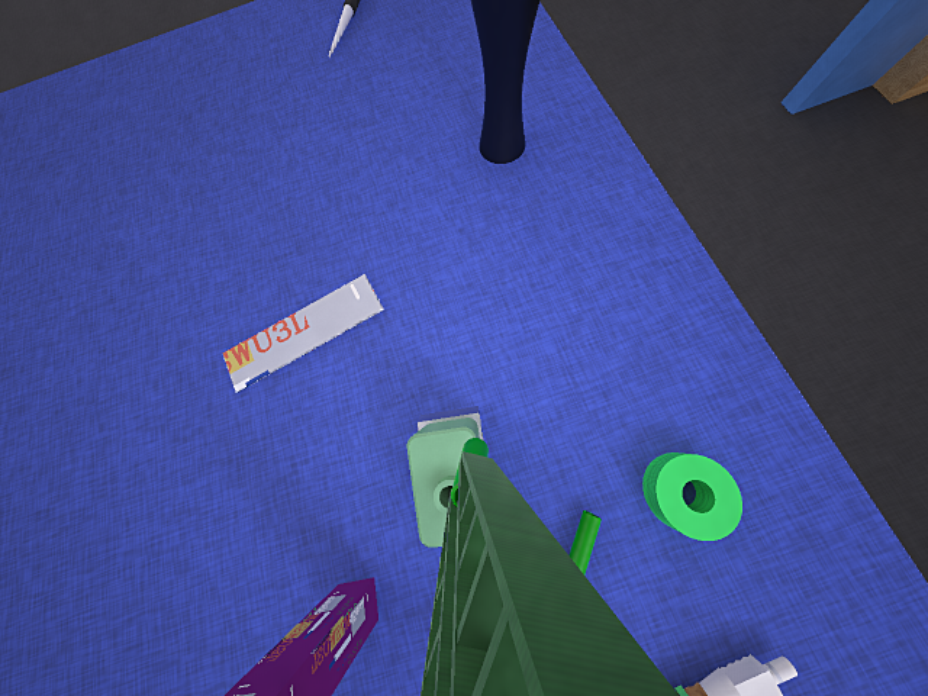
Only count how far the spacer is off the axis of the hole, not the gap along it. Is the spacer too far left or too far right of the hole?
right
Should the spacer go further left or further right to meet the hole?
left
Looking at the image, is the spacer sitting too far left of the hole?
No
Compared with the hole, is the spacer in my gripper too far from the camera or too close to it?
It's too close to the camera.
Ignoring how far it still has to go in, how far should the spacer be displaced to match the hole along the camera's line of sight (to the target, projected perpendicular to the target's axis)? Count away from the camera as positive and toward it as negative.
+23.7 mm
